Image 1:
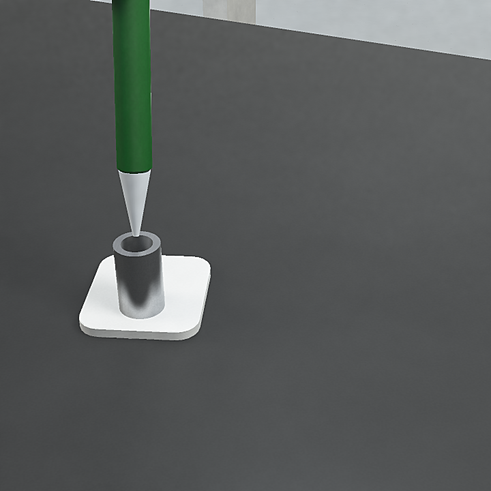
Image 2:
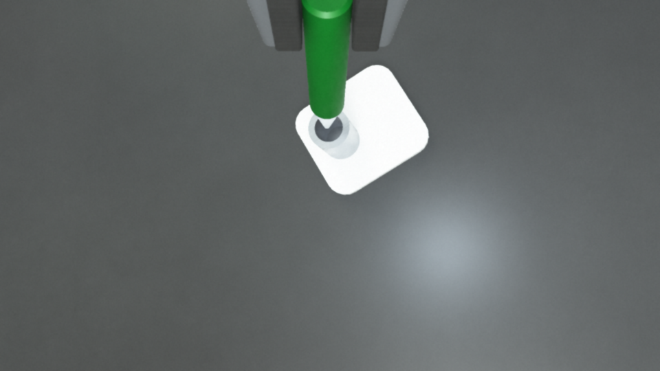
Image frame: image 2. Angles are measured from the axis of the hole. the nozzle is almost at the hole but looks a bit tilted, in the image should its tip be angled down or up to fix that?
its tip should be angled up.
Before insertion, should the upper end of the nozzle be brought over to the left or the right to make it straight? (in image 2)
left
